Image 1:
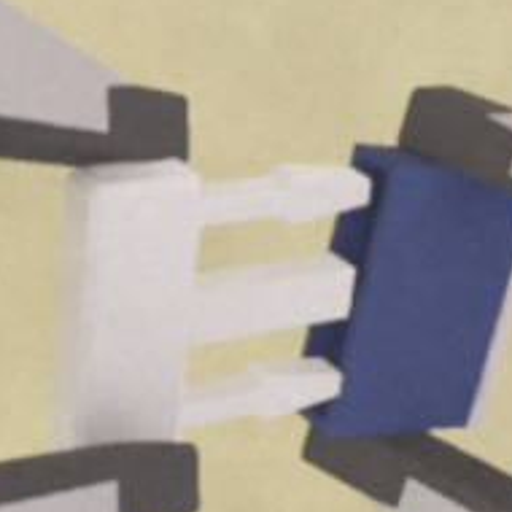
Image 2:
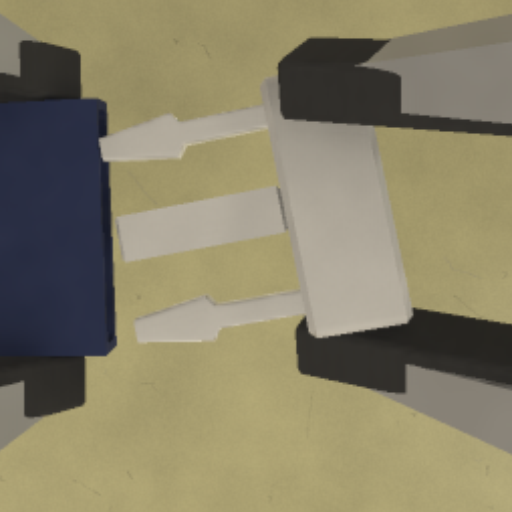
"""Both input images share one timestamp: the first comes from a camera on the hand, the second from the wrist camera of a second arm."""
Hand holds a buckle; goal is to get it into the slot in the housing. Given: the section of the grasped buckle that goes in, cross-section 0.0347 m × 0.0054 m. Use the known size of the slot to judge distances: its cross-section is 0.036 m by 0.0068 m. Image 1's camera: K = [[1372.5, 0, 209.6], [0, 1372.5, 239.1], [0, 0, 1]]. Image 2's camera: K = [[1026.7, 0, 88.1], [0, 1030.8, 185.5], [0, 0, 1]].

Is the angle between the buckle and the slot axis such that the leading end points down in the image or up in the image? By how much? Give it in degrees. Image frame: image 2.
9 degrees down
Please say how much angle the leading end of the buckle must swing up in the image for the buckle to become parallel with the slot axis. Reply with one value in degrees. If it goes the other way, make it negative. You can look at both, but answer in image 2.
9
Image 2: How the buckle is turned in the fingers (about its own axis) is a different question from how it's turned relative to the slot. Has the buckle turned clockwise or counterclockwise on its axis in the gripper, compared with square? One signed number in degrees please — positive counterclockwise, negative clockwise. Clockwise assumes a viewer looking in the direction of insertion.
-25
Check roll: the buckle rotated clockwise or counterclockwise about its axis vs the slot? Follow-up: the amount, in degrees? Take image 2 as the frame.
2 degrees clockwise
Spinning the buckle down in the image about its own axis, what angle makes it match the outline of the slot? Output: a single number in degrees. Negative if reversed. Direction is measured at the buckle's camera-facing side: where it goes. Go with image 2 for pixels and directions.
2
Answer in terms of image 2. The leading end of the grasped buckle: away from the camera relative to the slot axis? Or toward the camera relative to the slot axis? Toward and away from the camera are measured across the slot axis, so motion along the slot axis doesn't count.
Toward
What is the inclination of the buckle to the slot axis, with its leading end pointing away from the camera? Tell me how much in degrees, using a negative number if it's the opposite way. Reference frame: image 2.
1
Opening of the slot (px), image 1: (340, 291)
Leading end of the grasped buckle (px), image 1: (341, 283)
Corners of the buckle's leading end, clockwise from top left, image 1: (345, 165), (370, 180), (337, 396), (314, 378)
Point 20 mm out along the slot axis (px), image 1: (217, 290)
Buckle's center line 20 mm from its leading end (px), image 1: (212, 305)
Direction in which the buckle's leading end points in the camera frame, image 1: [0.85, -0.12, 0.51]
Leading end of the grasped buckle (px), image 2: (121, 239)
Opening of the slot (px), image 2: (106, 225)
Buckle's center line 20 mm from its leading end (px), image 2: (250, 214)
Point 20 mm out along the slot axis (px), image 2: (235, 220)
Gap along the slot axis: 3 mm
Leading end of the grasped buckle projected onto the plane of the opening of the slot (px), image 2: (104, 240)
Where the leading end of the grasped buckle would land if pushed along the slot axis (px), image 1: (356, 283)
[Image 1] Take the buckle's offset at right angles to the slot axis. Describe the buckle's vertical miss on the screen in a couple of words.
Too far up
